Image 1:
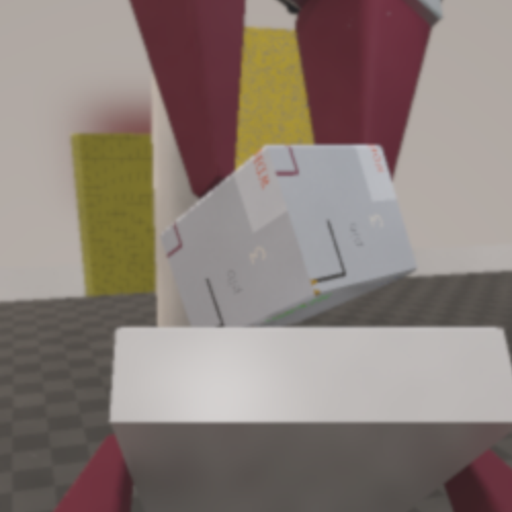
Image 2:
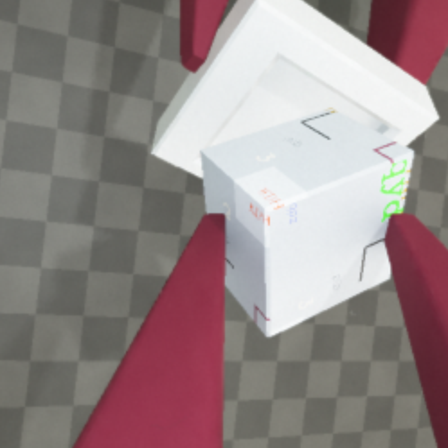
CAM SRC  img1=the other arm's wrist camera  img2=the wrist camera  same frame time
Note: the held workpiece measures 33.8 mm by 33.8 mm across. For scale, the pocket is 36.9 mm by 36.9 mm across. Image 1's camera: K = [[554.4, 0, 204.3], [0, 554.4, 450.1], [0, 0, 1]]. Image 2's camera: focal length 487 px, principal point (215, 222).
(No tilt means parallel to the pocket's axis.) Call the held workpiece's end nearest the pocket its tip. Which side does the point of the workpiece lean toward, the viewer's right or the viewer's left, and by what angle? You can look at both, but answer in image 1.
The viewer's right, 14.6°
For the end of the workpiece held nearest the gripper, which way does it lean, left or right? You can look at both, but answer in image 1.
left
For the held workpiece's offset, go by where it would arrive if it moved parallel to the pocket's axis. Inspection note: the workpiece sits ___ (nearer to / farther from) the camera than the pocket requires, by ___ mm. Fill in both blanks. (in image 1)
Farther from, 2 mm
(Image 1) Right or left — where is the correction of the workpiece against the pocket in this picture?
Left
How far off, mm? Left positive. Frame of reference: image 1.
-9 mm
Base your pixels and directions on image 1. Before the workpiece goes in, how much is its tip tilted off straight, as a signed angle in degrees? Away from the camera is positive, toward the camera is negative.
+30.1°
